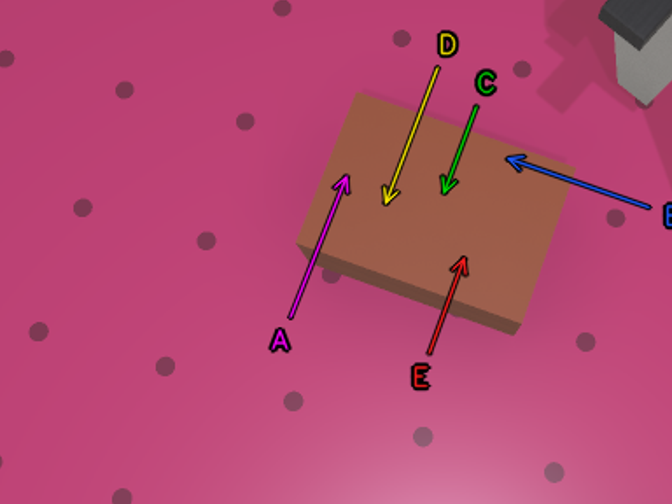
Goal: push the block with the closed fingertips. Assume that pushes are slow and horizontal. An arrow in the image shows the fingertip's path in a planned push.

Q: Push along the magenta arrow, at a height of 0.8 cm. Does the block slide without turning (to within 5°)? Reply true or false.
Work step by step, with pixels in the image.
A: The push goes from (290, 317) to (346, 177).
In the image, it goes mostly up.
The center of mass is at (437, 217). Projected to the push's height, it's at (437, 223).
The push's line passes left of the center of mass.
Pushing up, left of the center of mass, turns it clockwise.
Answer: false
